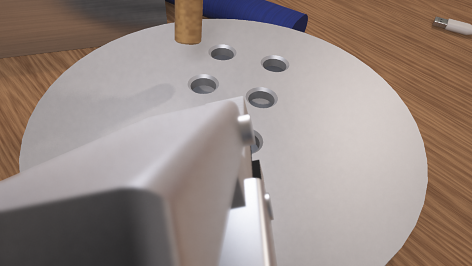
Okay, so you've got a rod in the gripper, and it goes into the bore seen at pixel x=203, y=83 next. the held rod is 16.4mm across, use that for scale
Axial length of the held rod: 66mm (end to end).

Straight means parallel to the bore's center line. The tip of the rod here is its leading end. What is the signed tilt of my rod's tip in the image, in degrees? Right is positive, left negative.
-4°
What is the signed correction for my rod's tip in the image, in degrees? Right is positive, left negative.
4°
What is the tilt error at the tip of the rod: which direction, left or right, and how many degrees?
Left, 4°
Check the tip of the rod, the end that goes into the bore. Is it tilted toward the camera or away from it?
Toward the camera
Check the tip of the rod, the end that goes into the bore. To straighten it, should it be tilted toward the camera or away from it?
Away from it
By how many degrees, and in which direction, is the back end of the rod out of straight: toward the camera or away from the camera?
20°, away from the camera
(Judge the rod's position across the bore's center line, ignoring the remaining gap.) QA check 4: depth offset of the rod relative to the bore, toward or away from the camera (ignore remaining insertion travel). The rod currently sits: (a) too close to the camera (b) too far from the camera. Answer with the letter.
b
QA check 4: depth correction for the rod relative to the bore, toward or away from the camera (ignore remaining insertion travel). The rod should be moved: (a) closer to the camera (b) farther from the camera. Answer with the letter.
a
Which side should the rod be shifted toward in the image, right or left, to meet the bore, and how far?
Right, 9 mm
